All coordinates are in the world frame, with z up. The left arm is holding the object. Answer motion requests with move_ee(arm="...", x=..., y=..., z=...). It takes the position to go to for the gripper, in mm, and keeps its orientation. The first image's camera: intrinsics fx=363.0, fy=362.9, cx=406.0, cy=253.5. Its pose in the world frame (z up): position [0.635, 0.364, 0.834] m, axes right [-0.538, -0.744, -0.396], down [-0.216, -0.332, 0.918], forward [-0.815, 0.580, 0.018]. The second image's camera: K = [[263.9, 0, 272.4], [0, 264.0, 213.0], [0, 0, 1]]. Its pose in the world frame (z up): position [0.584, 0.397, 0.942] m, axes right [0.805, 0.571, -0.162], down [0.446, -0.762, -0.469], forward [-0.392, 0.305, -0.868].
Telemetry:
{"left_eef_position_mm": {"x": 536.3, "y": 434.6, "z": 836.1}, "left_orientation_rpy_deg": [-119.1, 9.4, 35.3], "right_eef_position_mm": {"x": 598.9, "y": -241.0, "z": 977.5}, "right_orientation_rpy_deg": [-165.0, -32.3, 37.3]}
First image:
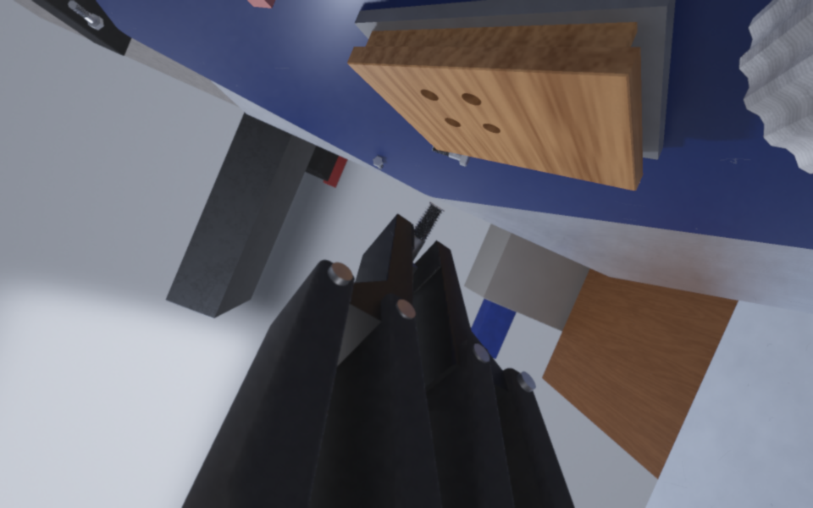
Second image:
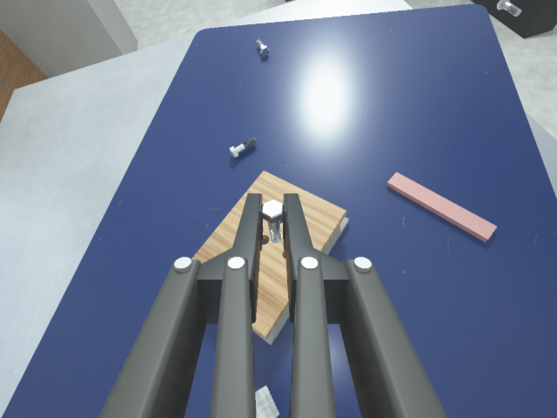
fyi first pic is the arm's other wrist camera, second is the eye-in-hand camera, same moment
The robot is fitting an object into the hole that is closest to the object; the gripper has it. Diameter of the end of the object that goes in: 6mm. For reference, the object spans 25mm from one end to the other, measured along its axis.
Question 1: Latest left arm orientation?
[-119.1, 9.4, 35.3]

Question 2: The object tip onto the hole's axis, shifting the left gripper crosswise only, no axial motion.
move_ee(arm="left", x=535.3, y=439.7, z=836.1)

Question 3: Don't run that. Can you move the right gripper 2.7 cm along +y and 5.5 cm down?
move_ee(arm="right", x=598.9, y=-214.0, z=922.5)
